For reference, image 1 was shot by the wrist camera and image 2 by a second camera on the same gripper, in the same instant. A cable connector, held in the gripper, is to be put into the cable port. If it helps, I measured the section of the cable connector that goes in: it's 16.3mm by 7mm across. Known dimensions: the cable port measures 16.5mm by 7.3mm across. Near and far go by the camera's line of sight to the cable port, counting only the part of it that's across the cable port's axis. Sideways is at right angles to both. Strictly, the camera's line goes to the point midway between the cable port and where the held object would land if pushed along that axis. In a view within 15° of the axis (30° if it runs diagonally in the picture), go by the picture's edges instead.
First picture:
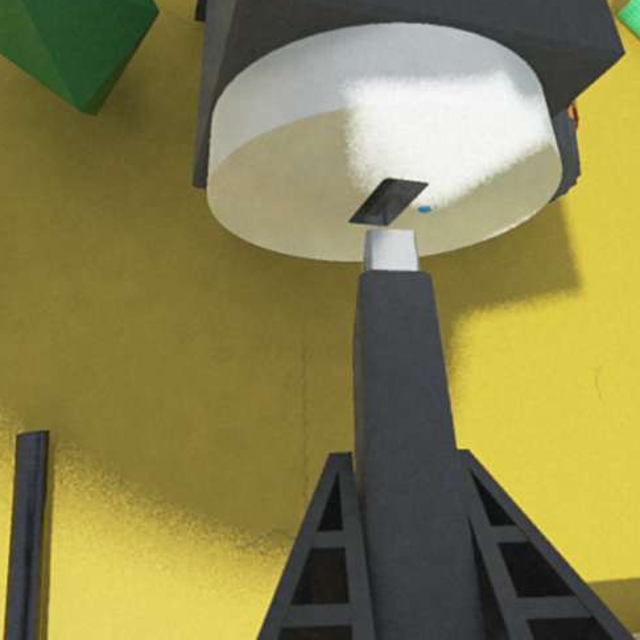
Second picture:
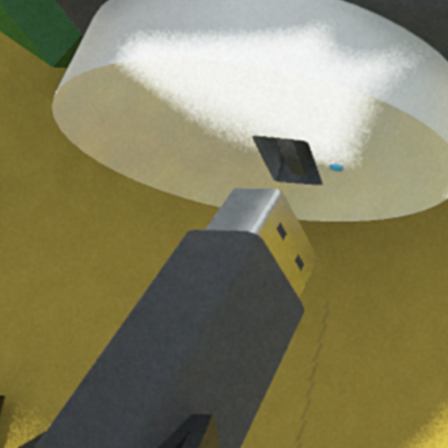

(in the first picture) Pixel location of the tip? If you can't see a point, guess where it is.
[385, 265]
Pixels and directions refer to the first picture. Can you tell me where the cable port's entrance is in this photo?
[386, 204]
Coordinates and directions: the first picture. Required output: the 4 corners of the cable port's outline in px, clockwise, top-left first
[384, 176], [431, 182], [387, 226], [346, 223]
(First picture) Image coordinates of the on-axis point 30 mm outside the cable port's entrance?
[406, 413]
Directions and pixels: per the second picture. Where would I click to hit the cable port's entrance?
[290, 162]
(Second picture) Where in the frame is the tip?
[278, 225]
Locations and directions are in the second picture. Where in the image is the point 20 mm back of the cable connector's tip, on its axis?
[203, 355]
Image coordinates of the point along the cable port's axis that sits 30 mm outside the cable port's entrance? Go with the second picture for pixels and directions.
[232, 378]
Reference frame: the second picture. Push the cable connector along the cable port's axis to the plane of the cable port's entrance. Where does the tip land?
[293, 169]
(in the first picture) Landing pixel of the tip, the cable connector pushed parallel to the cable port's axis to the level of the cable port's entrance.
[380, 210]
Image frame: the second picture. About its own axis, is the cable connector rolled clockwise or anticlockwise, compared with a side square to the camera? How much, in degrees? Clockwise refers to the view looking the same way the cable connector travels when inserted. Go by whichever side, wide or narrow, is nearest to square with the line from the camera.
Anticlockwise, 36°
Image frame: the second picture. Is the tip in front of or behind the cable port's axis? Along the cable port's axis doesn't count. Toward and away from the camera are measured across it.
Behind
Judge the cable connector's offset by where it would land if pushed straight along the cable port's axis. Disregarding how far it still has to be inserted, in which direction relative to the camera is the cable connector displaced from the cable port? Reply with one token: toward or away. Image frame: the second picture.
away
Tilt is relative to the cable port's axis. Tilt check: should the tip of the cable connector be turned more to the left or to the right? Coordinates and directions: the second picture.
left
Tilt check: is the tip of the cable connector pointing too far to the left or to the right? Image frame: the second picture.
right
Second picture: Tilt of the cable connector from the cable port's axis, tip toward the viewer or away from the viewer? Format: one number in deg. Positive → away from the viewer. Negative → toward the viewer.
15
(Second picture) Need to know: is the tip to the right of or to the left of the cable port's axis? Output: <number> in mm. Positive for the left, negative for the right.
-0.6
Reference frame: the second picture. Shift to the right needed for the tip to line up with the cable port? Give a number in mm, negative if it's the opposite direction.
-0.6
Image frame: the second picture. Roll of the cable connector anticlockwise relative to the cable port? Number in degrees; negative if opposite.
16
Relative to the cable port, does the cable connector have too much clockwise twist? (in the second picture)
No.
